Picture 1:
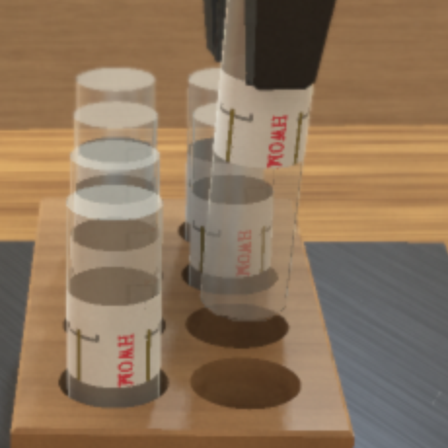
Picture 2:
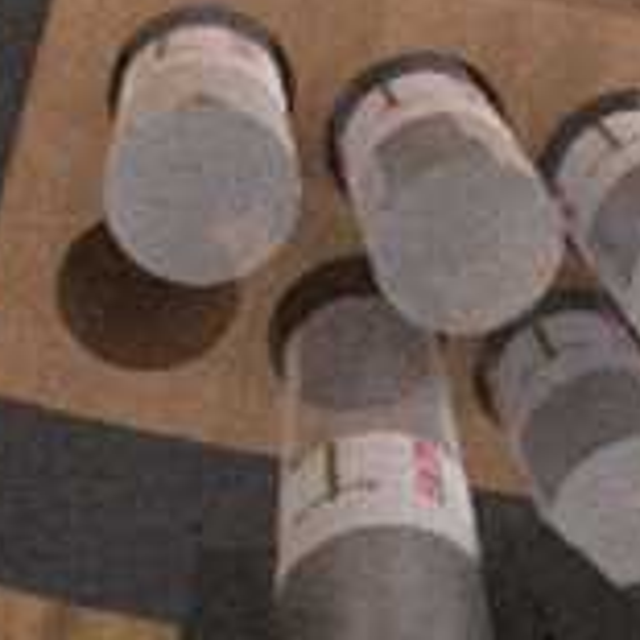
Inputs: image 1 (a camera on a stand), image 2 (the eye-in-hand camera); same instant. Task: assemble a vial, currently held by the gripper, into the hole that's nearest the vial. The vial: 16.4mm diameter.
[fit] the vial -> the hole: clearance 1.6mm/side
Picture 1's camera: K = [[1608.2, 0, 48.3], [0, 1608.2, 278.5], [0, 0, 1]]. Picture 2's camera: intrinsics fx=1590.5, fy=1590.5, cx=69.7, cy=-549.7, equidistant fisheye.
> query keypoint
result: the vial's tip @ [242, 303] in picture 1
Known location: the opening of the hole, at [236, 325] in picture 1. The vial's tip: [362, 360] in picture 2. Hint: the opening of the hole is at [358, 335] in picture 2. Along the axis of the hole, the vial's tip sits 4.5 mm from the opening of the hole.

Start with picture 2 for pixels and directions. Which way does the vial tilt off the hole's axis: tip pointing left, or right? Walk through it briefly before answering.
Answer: Tip at [362, 360]
30 mm back along its center line: [373, 502]
If it were straight, that would be at [393, 490]
The difference has a component of 22.1 px left
At about 11.43 px/mm, that's 22.1 / 11.43 = 1.9 mm
Its tail end leans asin(1.9 / 30) = 4° that way, so its tip points right
Final answer: right

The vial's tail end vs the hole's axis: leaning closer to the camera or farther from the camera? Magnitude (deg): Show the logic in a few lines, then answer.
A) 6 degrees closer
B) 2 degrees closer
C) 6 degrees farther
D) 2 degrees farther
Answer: If it were straight, the vial would be seen about 25° from end-on
It's seen about 27° from end-on
Its tail end leans 27 - 25 = 2° farther from the camera, so its tip points closer to the camera
Final answer: D

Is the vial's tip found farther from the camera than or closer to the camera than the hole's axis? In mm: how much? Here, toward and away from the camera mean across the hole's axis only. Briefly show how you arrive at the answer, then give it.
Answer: Picture 2: tip at [362, 360], hole at [358, 335]
Picture 1: tip at [242, 303], hole at [236, 325]
Let g be the gap along the axis, d the offset away from picture 2's camera, and s the offset to the right in picture 2
s ≈ -0.2 mm
In picture 2 it looks 2.8 mm out along the axis: 0.41 g + 0.91 d = 2.8
In picture 1 it looks 4.2 mm out along the axis: 0.9 g + 0.23 d + 0.37 s = 4.2
Solving: g = 4.5 mm, d = 1.1 mm
Final answer: 1.1 mm farther

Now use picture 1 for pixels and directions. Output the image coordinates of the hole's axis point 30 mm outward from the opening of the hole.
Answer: [242, 177]

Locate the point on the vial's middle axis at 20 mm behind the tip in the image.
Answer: [253, 207]

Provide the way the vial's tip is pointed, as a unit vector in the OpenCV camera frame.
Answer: [-0.04, 0.89, 0.45]

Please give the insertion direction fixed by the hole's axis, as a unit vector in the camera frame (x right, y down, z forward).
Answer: [0.01, 0.91, 0.41]

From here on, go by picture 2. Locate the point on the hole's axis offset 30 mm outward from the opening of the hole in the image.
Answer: [388, 458]

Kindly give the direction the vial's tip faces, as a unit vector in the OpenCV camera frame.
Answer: [0.13, 0.11, 0.99]

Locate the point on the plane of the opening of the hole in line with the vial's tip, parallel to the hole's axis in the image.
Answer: [358, 343]

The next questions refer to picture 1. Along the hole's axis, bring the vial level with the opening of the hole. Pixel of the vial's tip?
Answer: [242, 324]

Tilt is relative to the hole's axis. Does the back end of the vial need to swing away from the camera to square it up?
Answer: Yes

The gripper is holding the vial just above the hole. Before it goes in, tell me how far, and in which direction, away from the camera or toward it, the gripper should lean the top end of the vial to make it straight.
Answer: 2 degrees, away from the camera
